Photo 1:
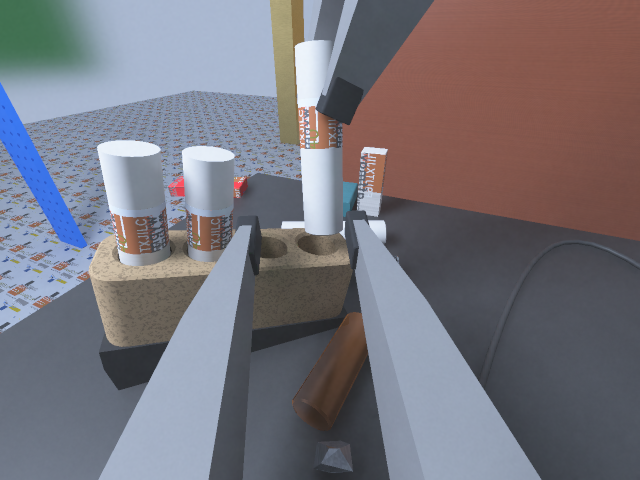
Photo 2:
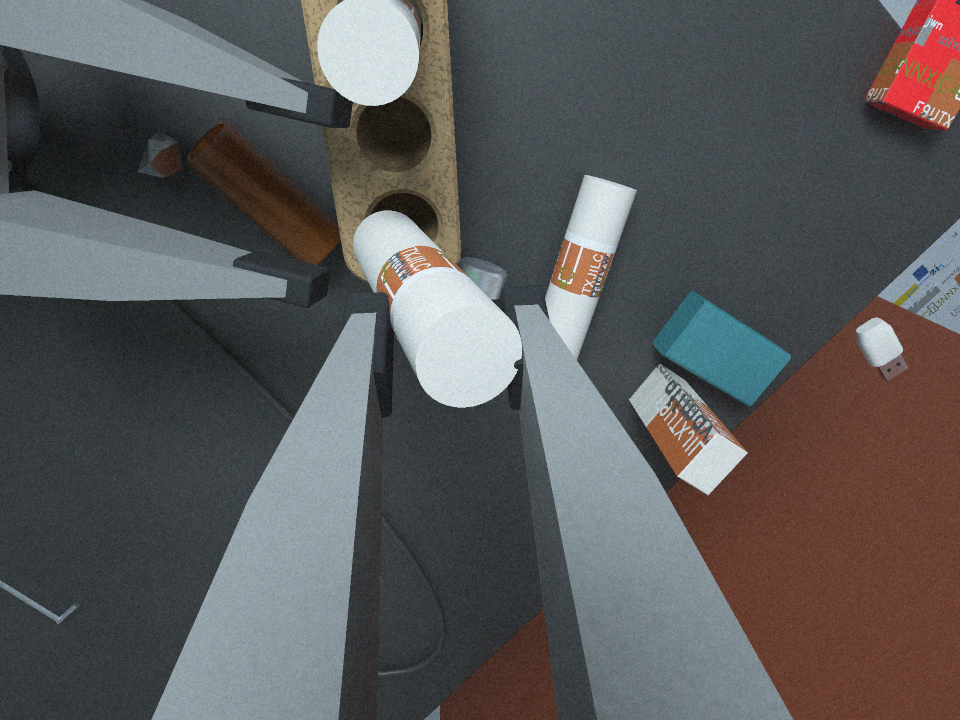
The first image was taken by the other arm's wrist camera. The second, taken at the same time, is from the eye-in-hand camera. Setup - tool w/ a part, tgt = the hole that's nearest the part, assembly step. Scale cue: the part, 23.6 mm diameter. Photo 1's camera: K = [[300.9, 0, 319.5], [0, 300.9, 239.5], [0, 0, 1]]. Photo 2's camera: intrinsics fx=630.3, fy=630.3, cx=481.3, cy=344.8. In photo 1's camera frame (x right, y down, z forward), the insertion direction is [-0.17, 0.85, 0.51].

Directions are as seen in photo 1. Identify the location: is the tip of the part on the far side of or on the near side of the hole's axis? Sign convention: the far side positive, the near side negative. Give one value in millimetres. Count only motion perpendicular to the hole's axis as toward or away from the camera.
-4.7
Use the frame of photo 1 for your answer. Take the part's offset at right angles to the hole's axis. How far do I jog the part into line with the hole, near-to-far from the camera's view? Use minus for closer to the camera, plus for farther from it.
+4.7 mm
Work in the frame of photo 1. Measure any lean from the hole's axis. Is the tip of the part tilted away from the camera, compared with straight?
No
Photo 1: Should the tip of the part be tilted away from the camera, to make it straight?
Yes
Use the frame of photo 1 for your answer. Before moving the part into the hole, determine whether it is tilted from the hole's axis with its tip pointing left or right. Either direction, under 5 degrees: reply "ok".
Right
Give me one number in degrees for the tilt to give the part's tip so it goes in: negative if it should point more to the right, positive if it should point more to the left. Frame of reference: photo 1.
+12.7°
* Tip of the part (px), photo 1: (324, 230)
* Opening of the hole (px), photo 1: (317, 242)
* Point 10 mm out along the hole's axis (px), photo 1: (319, 229)
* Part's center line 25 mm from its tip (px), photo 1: (322, 189)
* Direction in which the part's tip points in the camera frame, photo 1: [0.04, 0.94, 0.34]
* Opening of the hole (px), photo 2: (403, 228)
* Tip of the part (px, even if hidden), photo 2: (387, 243)
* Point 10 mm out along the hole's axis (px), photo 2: (402, 239)
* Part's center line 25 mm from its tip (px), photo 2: (401, 263)
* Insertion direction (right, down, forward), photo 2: [-0.07, -0.53, 0.84]
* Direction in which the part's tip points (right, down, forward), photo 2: [-0.31, -0.39, 0.87]
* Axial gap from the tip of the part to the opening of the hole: 12.4 mm
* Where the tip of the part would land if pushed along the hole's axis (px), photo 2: (388, 230)
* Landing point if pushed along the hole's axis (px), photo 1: (320, 247)
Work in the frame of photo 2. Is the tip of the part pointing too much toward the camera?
No
